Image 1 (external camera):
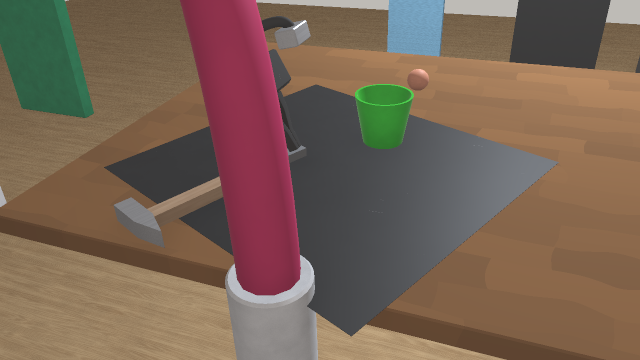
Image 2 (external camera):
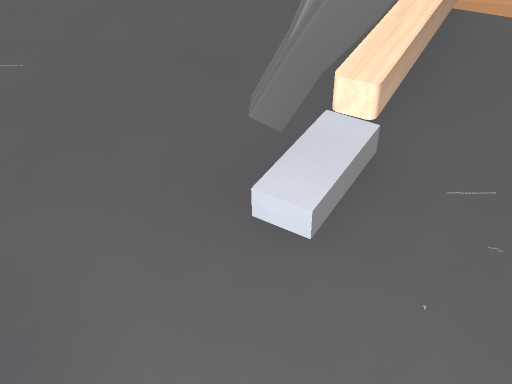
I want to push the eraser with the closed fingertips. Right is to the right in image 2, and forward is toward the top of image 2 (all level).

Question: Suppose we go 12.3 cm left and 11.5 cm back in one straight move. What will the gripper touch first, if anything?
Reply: The cup
